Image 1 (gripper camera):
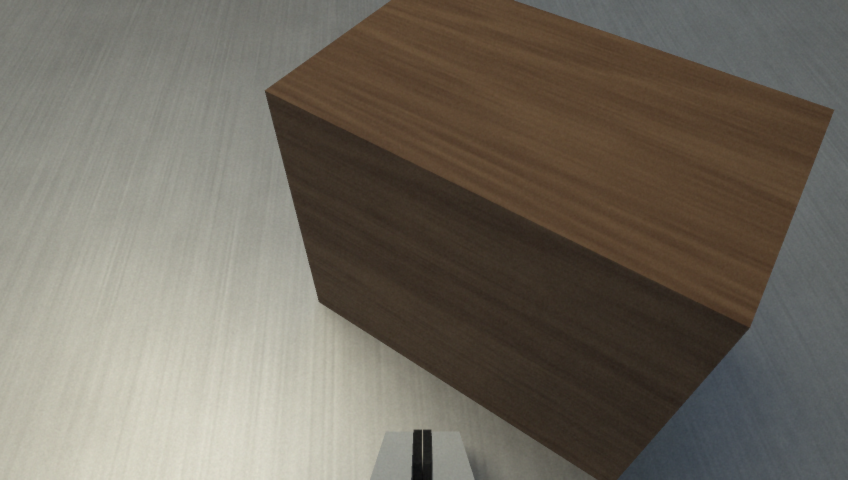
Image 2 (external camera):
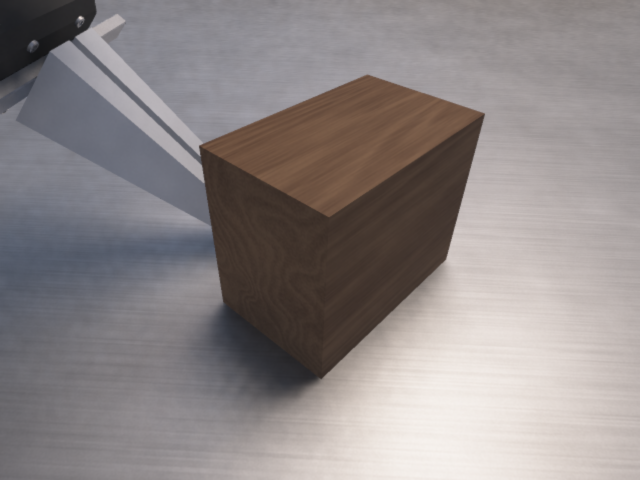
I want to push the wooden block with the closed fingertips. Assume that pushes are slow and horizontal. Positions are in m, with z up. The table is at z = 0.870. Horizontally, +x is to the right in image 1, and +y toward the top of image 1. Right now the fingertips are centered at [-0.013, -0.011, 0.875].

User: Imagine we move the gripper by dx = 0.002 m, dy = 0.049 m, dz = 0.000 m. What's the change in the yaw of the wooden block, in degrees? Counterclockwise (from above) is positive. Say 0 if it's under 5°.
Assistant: -25
